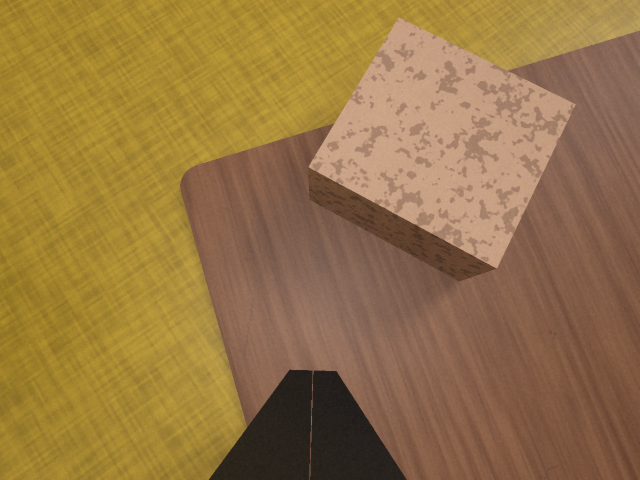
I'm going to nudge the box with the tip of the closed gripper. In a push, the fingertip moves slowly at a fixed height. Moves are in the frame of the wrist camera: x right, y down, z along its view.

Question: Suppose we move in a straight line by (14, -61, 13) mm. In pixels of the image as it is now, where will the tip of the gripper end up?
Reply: (357, 167)

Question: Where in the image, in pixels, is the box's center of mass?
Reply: (430, 156)

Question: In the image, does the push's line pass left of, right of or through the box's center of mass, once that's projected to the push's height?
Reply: Left of it

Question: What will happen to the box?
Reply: It slides, and turns clockwise by about 15° (seen from above).

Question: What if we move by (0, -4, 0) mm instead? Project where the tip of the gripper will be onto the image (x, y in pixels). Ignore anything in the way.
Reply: (312, 363)

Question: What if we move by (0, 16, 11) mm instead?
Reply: (312, 421)

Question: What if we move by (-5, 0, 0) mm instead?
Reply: (294, 379)

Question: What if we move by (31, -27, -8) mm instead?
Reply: (433, 284)
